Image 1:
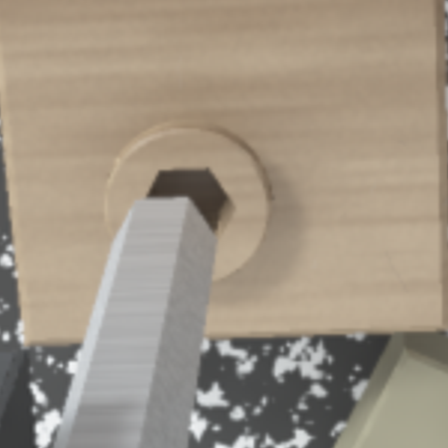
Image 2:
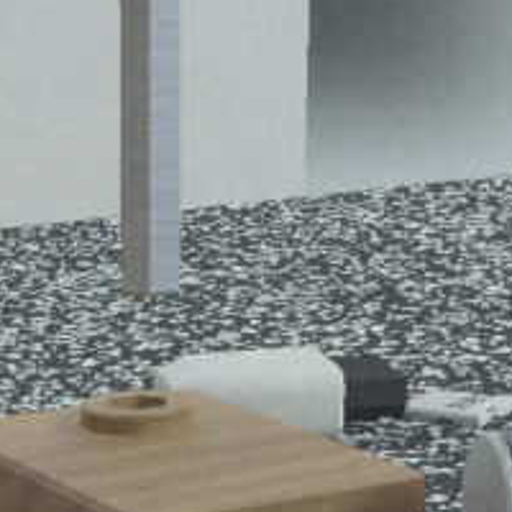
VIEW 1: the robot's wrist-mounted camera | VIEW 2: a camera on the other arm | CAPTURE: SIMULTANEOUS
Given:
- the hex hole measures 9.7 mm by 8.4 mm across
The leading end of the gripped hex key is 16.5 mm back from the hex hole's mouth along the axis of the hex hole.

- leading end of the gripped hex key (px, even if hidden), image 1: [165, 239]
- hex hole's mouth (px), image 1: [187, 209]
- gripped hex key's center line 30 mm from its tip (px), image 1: [135, 376]
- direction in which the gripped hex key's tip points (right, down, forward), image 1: [0.06, -0.35, 0.94]
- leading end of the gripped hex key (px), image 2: [150, 291]
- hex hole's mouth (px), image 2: [136, 402]
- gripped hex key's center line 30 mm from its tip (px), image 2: [150, 73]
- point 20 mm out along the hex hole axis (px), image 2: [136, 264]
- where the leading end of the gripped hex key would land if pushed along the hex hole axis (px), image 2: [150, 405]
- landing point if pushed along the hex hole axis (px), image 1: [178, 181]

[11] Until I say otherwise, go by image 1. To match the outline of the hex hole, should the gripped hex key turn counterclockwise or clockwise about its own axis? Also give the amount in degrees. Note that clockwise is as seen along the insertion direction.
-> 0°

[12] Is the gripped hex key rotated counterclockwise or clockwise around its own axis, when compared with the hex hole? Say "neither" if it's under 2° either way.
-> neither

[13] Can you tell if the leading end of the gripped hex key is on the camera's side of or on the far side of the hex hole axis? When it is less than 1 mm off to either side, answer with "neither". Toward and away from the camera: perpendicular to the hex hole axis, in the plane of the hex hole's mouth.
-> camera's side

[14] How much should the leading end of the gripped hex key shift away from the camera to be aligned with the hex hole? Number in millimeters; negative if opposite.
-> 3

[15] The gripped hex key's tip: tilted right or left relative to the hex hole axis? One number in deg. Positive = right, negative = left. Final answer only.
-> 0

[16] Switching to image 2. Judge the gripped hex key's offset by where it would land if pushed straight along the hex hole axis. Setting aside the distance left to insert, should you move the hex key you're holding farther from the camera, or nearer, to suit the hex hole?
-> Farther

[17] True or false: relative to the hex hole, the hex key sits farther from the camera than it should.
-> False

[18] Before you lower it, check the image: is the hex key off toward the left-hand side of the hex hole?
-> No
